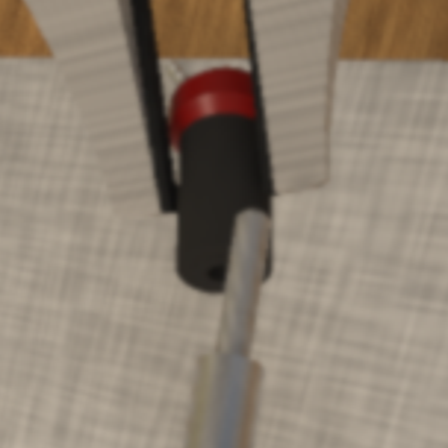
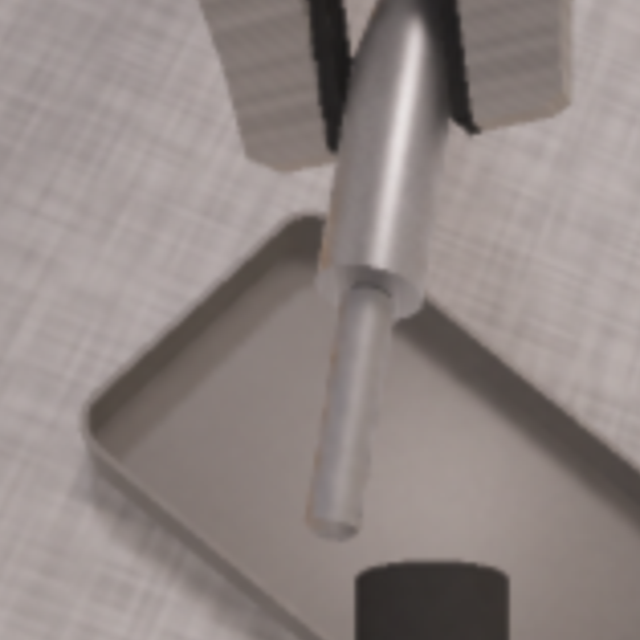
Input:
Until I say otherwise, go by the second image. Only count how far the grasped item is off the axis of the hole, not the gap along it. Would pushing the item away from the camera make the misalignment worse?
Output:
No
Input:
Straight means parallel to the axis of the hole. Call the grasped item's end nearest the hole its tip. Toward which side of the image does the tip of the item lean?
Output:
Left
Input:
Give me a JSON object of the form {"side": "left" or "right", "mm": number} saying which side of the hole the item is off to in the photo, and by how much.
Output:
{"side": "left", "mm": 7.8}
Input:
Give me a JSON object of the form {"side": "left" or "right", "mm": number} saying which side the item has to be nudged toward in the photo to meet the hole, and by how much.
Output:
{"side": "right", "mm": 7.8}
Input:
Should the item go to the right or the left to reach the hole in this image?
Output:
The right
